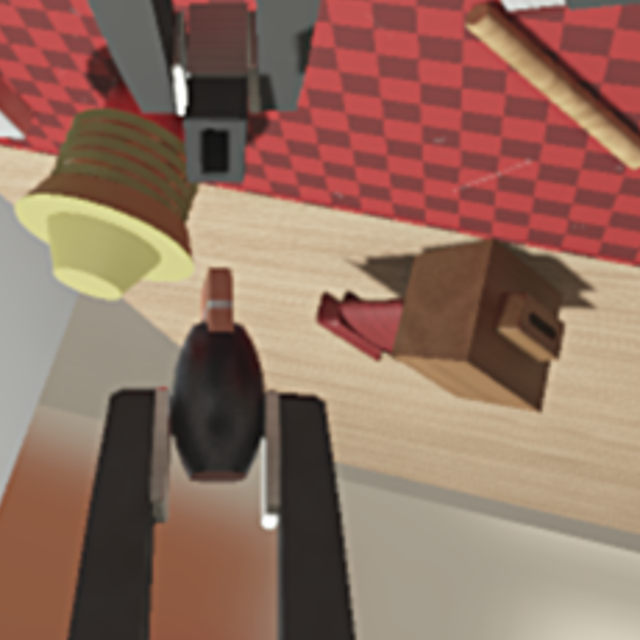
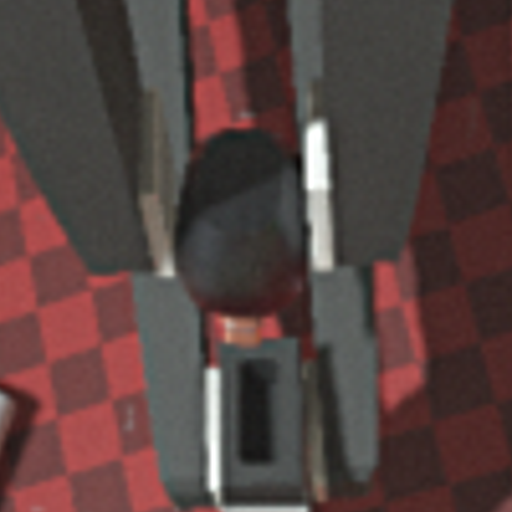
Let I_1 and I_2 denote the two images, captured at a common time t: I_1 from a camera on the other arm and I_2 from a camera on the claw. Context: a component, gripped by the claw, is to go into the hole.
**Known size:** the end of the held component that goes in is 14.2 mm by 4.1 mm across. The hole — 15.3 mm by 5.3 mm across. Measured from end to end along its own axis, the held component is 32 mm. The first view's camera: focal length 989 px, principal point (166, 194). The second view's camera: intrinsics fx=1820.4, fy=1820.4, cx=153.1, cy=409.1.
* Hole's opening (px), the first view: (215, 153)
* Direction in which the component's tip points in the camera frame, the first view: [0.01, -0.91, 0.41]
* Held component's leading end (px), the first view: (215, 281)
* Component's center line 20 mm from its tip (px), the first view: (217, 398)
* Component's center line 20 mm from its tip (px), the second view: (244, 228)
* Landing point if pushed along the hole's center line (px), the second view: (263, 385)
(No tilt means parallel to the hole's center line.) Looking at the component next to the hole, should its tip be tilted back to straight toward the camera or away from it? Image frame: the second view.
Its tip should be tilted back toward the camera.
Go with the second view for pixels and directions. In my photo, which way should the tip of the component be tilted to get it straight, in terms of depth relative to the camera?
Toward the camera
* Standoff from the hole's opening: 28 mm
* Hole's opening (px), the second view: (259, 409)
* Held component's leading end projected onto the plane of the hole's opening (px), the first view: (219, 143)
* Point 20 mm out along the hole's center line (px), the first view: (213, 247)
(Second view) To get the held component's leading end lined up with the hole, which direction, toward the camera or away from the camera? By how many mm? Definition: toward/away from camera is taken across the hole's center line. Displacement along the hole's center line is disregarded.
3 mm toward
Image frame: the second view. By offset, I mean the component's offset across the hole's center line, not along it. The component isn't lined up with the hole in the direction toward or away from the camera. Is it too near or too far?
Too far
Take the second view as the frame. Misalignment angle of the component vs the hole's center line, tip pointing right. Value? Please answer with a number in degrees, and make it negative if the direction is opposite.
-1
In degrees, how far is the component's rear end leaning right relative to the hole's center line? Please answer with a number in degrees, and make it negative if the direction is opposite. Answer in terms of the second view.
1
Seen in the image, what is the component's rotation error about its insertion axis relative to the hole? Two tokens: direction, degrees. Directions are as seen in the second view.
clockwise 7
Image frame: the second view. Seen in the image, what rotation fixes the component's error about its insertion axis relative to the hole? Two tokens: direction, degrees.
anticlockwise 7
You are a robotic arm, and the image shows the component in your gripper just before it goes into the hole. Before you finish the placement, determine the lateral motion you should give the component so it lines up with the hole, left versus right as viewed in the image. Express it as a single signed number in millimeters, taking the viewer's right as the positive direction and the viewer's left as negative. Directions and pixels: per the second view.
-1 mm
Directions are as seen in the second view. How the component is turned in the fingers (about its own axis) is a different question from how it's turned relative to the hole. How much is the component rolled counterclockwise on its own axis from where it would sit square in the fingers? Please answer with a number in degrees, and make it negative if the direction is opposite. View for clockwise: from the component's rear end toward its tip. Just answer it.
-7
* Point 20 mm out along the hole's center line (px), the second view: (249, 345)
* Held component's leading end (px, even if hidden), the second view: (249, 291)
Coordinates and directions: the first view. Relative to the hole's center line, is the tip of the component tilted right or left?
Left
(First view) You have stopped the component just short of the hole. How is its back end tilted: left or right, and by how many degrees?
Right, 2°
